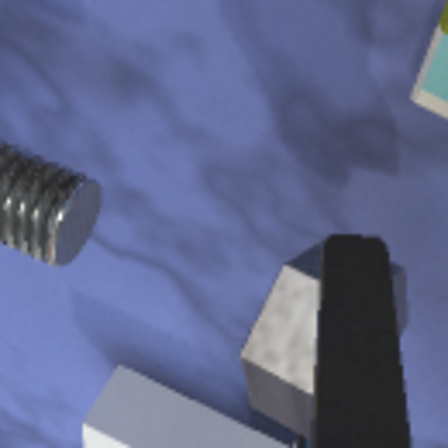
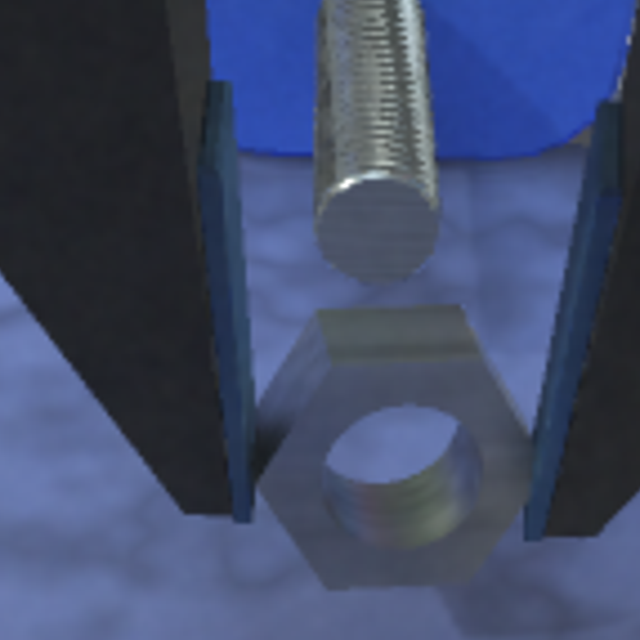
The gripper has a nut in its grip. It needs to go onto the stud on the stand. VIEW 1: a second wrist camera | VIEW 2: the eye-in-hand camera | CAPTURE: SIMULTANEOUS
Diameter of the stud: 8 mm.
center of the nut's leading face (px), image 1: (290, 317)
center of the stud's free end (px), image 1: (78, 224)
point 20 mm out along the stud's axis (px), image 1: (300, 321)
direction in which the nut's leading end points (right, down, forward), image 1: [-0.84, -0.35, 0.42]
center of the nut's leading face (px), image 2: (383, 415)
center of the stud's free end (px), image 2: (377, 231)
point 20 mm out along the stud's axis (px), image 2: (384, 426)
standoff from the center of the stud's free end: 19.1 mm
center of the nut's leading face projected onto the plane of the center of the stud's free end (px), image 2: (376, 231)
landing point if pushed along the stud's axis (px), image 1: (79, 225)
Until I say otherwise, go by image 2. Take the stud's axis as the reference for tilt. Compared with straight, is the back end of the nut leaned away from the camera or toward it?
Toward the camera
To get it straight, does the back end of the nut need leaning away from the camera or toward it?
Away from the camera
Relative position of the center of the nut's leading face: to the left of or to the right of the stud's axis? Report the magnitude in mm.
0.1 mm left
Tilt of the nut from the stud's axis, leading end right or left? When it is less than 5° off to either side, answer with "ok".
left
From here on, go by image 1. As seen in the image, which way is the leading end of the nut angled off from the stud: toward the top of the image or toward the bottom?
top
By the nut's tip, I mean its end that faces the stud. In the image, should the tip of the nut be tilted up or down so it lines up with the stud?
down
